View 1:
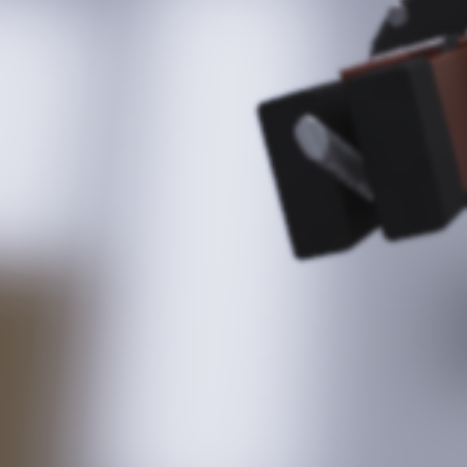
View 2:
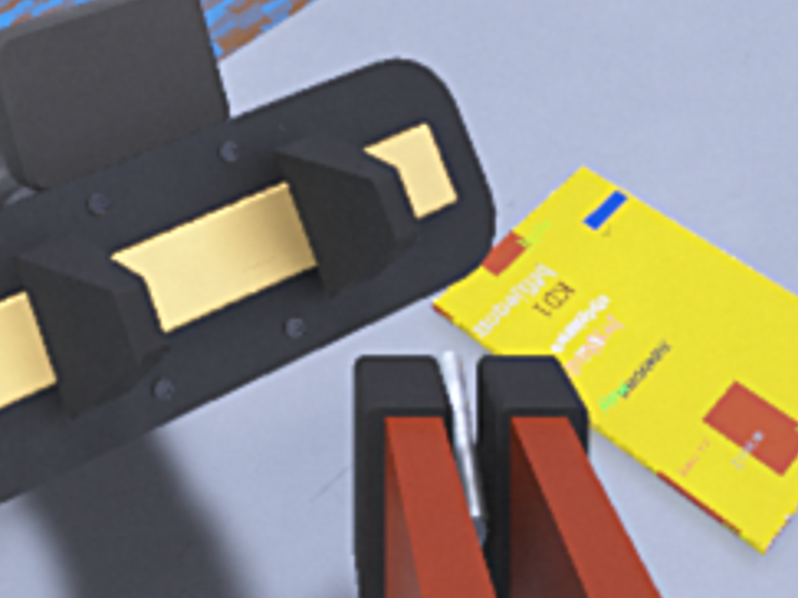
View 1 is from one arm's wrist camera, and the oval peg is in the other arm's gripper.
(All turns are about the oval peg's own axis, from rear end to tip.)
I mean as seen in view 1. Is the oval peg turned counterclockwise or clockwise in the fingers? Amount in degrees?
20 deg counterclockwise
